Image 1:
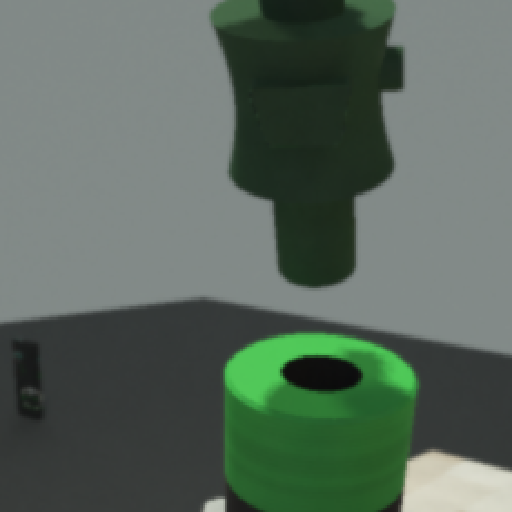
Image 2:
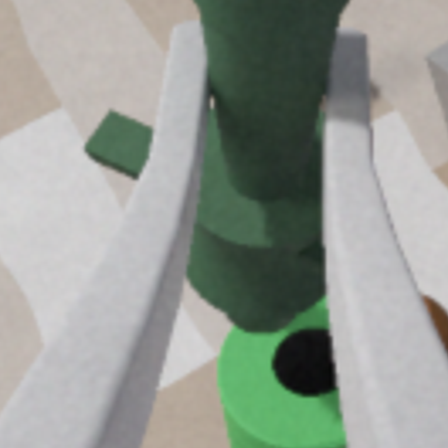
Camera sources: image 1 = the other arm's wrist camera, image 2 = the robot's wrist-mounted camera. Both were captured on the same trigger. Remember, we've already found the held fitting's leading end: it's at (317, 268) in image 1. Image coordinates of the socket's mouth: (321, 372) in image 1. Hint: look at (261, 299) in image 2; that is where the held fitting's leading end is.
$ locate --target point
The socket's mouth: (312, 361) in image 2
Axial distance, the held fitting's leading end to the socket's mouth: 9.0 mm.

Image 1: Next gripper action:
Tilt the held fitting's back end 5.6° to the right and 9.8° further from the camera, pivoting on its tip. Shift the held fitting 1.0 mm to the right and 4.2 mm nearer to the camera. Then push it straight in.
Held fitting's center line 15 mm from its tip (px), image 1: (308, 110)
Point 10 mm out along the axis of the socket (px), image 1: (327, 274)
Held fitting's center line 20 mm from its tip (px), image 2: (264, 185)
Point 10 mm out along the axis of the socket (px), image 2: (305, 298)
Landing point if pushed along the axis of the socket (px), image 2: (270, 355)
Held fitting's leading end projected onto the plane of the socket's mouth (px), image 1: (312, 353)
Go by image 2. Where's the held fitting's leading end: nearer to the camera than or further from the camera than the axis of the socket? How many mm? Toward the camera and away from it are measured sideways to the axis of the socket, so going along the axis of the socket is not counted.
1.4 mm further
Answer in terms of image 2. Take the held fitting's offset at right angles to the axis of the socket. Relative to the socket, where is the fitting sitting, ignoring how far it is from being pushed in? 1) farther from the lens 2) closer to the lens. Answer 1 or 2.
1
